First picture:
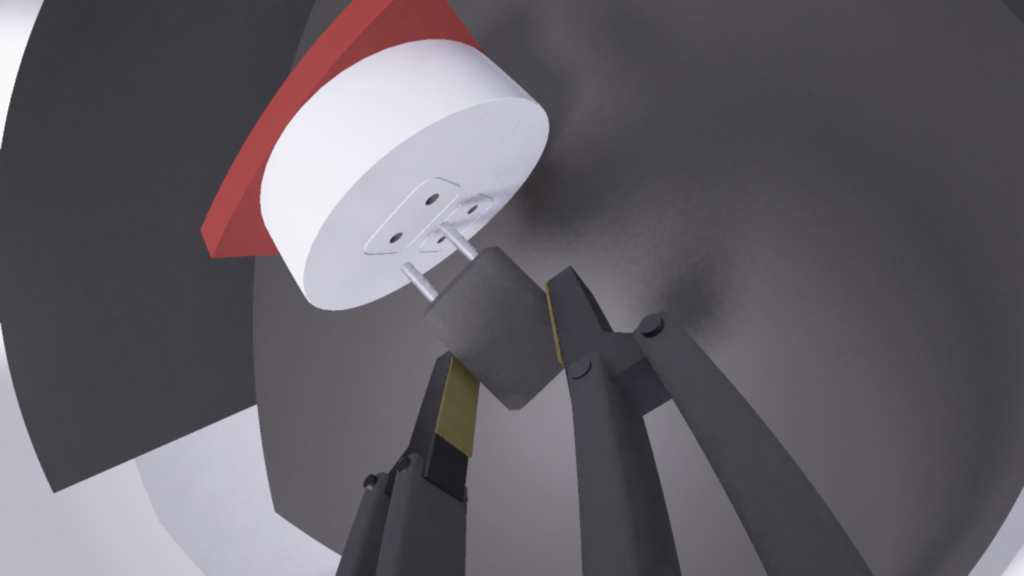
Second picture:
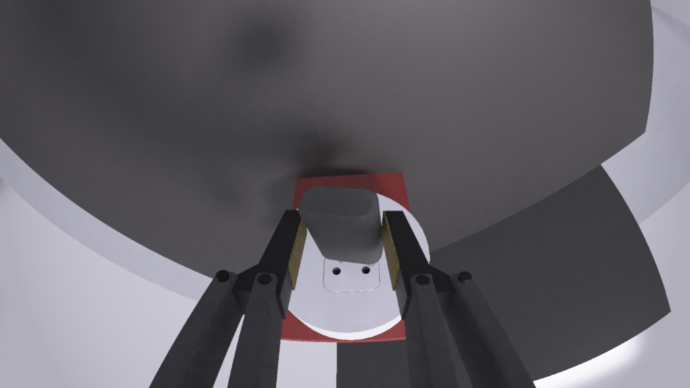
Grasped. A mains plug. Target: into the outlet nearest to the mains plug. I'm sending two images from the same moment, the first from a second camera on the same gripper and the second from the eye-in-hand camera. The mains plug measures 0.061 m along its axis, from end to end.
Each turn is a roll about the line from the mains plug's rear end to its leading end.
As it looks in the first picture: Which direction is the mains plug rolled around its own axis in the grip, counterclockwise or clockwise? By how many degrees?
clockwise, 13 degrees
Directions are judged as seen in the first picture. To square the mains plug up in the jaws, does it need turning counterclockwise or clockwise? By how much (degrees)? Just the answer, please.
counterclockwise, 13 degrees
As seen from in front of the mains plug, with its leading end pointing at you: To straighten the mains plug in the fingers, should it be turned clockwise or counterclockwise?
clockwise
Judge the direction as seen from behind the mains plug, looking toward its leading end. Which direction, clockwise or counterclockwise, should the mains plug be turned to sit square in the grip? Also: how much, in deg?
counterclockwise, 13 degrees
